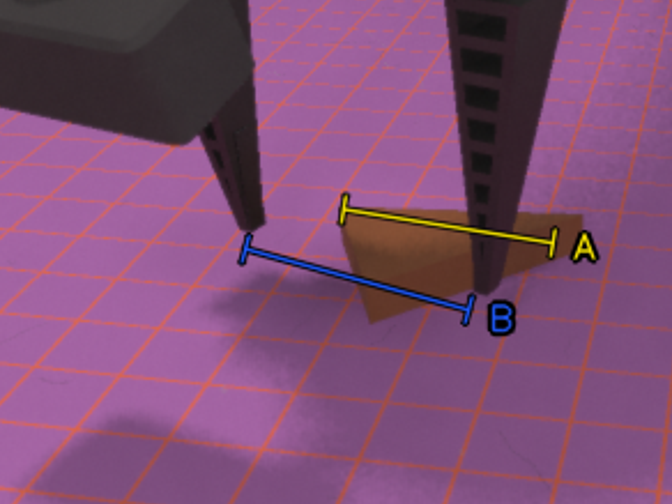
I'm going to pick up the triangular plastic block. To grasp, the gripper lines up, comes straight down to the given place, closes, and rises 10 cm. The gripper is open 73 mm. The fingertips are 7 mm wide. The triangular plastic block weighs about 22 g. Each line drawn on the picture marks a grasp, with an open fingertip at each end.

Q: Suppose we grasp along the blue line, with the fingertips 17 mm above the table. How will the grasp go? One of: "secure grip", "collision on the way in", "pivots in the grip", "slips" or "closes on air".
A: closes on air
